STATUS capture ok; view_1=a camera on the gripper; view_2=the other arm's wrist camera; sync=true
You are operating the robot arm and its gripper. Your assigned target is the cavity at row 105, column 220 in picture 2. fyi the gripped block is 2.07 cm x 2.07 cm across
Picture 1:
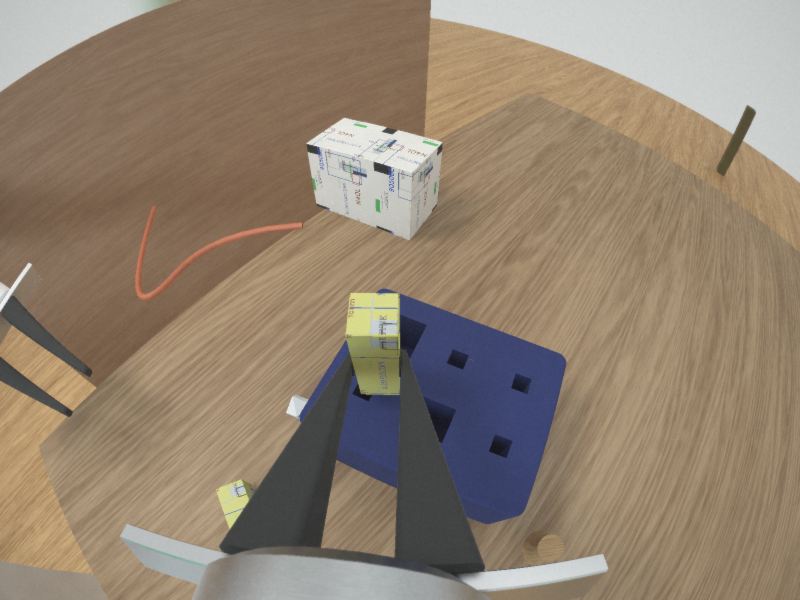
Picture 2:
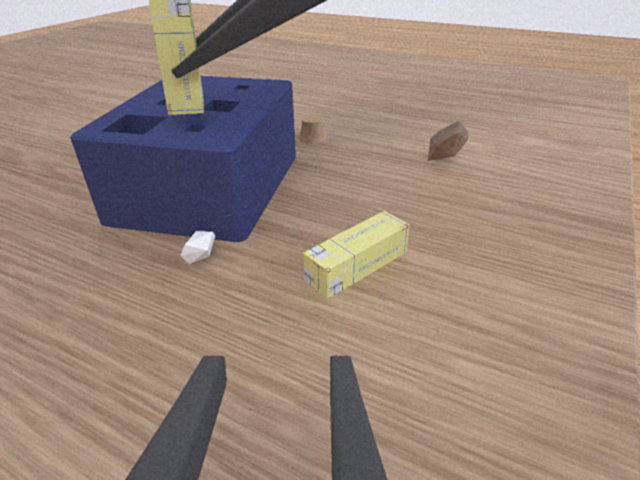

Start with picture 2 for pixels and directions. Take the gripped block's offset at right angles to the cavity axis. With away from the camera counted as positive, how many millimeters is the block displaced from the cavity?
-27.2 mm

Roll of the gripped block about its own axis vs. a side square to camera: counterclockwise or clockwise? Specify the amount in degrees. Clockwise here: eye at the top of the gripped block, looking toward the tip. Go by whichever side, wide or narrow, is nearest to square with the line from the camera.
4.8° clockwise

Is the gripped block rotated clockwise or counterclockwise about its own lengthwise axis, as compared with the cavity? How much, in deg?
23.7° counterclockwise

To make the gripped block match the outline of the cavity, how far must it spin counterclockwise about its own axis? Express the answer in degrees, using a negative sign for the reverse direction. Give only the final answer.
-23.7

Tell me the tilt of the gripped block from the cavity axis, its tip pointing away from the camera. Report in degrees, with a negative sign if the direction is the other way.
1.0

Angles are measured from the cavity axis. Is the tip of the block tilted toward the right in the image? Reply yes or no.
no

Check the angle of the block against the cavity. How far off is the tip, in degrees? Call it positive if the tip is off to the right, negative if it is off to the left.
-2.1°

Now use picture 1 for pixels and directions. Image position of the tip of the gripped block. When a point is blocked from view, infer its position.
(381, 377)

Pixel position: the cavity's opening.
(431, 418)

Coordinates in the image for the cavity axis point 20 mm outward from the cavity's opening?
(434, 406)

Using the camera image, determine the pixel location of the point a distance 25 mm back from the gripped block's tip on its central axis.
(378, 357)

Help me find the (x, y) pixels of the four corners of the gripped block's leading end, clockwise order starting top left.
(364, 361), (399, 361), (398, 394), (362, 393)

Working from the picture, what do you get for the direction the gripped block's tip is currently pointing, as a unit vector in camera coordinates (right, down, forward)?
[0.01, 0.57, 0.82]

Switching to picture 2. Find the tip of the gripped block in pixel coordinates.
(186, 108)

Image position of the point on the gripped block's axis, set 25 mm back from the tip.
(180, 67)

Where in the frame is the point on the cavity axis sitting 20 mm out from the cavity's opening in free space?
(216, 76)

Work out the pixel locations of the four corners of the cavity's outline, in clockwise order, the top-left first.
(200, 110), (212, 99), (240, 101), (229, 112)

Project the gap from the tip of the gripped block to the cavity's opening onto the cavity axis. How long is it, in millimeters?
9.7 mm

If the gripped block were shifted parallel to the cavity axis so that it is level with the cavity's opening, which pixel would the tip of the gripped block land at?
(189, 123)

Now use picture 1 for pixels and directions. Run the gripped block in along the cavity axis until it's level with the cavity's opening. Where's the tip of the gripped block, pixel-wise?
(381, 384)
